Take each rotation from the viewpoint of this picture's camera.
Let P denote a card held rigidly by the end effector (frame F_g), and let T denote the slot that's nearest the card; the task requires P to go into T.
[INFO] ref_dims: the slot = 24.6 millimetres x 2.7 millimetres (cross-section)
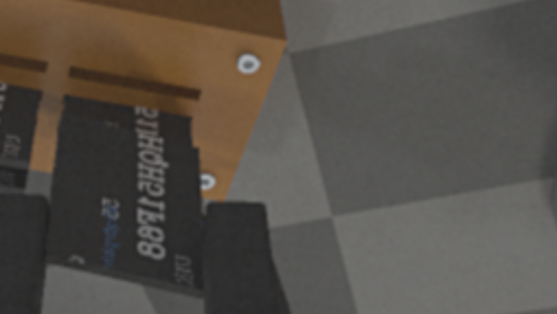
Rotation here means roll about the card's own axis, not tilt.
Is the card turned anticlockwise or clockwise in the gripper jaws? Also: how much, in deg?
16 degrees clockwise

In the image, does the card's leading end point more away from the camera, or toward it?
away

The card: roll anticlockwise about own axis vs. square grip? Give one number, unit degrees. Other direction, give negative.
-16
